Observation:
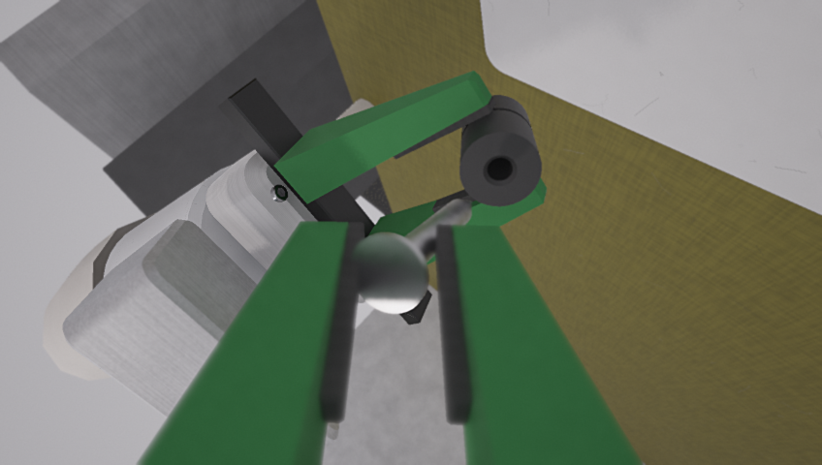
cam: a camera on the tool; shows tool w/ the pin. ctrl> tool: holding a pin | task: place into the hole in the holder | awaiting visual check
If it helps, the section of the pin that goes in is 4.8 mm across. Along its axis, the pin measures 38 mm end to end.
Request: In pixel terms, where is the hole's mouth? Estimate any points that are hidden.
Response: (500, 171)
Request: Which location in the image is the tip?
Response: (469, 202)
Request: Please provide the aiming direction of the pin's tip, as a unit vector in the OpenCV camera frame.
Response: [0.39, -0.31, 0.87]
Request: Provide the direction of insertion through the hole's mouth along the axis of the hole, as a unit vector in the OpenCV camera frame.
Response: [0.11, -0.54, 0.84]
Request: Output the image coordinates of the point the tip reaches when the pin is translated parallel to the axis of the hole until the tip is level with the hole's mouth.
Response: (470, 181)
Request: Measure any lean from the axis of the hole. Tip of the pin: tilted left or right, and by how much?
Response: Right by 15°
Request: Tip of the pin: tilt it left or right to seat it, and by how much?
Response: Left by 15°
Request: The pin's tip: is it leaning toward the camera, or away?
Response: away
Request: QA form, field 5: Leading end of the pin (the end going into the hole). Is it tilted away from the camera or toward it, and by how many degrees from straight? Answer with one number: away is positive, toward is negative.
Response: 15°
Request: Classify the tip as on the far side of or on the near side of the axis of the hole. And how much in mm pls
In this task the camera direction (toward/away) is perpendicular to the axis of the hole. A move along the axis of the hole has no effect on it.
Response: Far side, 2.0 mm
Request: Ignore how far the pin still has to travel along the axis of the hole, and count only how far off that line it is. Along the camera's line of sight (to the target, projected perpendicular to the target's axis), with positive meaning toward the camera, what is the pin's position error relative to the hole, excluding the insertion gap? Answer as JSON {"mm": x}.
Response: {"mm": -2.0}
